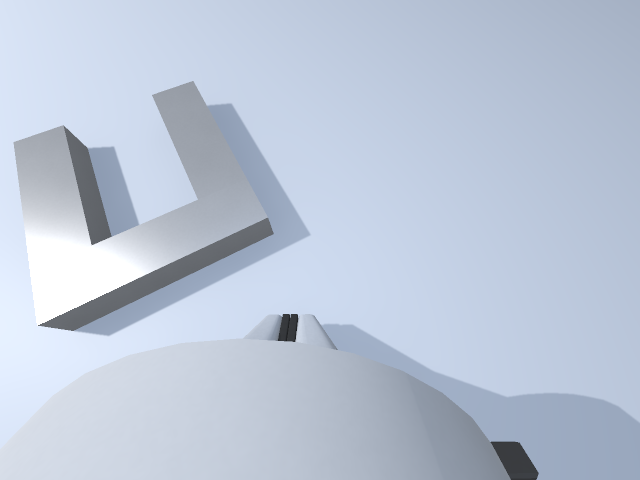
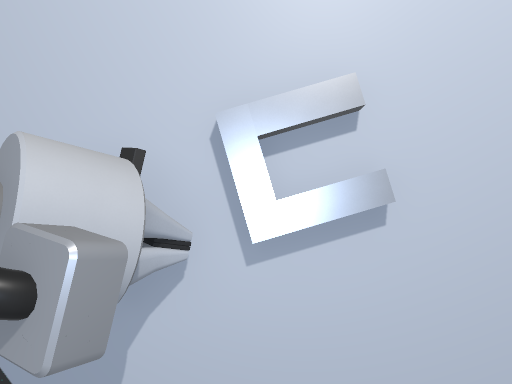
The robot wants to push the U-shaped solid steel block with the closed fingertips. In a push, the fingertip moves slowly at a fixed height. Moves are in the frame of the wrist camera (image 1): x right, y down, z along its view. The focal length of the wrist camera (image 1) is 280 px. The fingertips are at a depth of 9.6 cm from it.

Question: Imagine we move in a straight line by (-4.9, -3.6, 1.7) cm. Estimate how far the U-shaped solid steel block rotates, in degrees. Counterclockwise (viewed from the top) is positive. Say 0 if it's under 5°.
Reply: 0

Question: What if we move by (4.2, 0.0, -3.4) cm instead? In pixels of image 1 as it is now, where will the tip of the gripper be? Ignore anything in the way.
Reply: (466, 379)

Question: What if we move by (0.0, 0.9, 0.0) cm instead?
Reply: (290, 356)

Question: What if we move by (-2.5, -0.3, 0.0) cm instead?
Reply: (218, 322)
